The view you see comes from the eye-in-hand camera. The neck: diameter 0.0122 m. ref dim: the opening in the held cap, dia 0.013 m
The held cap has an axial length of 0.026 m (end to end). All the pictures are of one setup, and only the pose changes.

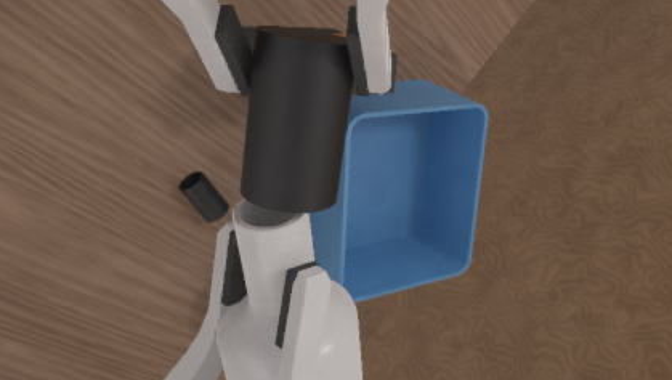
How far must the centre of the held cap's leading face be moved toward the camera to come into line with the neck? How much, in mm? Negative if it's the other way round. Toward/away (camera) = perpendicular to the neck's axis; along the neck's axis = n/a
-1.1
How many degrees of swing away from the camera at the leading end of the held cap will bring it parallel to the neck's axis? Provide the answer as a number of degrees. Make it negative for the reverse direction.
+14
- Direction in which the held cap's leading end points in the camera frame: [-0.17, 0.95, 0.26]

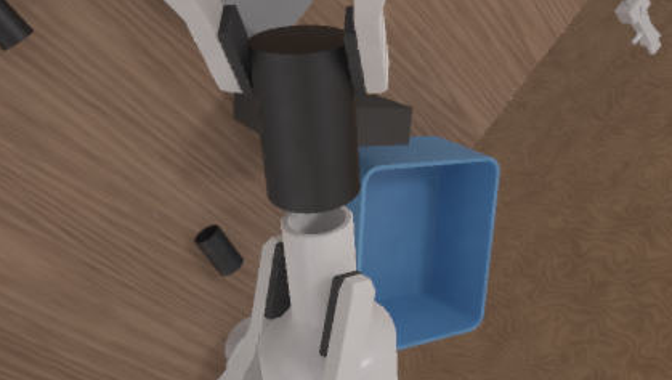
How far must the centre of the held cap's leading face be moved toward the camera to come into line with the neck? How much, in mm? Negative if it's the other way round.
0.0
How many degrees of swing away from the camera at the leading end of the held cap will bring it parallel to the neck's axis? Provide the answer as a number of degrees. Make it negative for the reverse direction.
0
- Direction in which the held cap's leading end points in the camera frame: [-0.01, 0.89, 0.45]

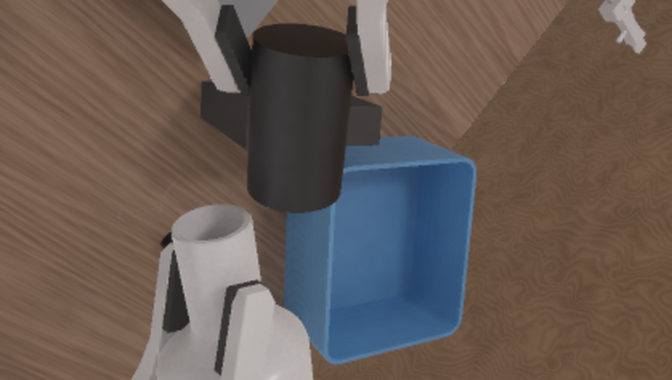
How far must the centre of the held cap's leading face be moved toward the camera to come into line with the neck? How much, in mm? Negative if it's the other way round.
+4.7
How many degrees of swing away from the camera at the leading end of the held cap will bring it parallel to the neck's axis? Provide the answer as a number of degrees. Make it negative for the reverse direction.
-3
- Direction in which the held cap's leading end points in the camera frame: [-0.16, 0.88, 0.45]

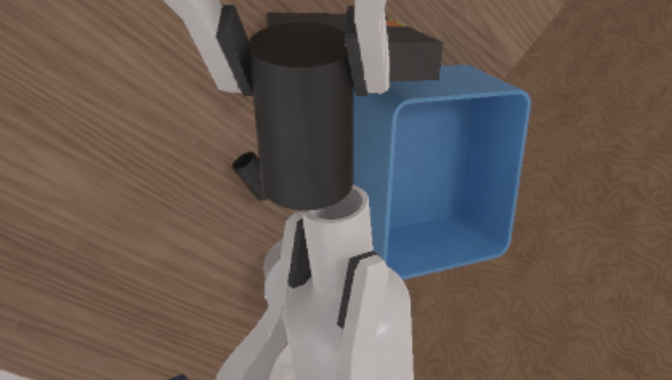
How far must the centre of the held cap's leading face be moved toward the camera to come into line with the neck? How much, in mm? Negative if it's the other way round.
-2.2
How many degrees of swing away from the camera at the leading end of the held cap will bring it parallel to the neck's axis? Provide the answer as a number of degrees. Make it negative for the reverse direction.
-2
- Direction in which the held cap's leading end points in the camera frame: [-0.08, 0.81, 0.57]

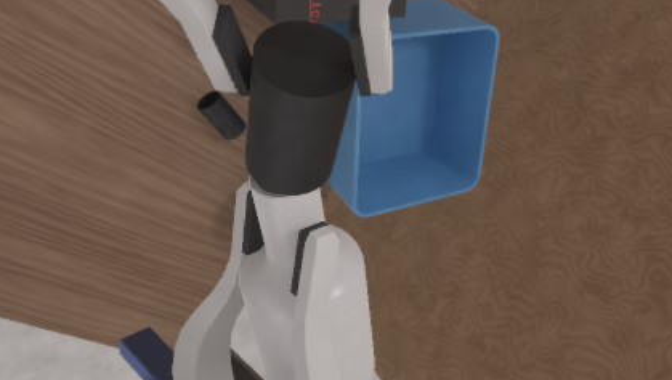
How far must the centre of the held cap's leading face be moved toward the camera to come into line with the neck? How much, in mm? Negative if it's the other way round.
-0.6
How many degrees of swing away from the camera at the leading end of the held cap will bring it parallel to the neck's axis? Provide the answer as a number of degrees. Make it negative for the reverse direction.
-16
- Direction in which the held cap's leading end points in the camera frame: [-0.27, 0.58, 0.77]

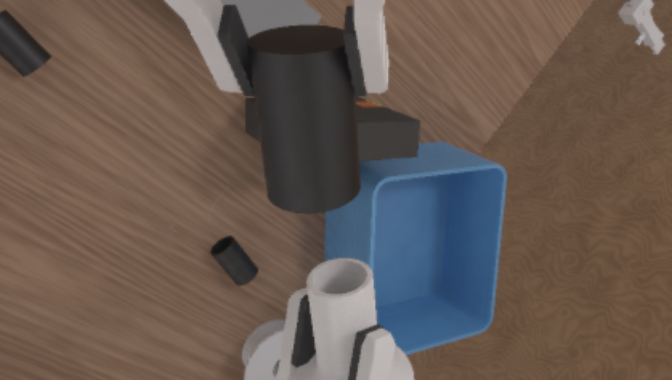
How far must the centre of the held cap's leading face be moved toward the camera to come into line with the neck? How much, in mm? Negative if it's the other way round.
-1.4
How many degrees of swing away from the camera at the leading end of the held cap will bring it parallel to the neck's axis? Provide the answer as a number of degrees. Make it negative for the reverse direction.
+1
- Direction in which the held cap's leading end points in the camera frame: [-0.01, 0.89, 0.45]
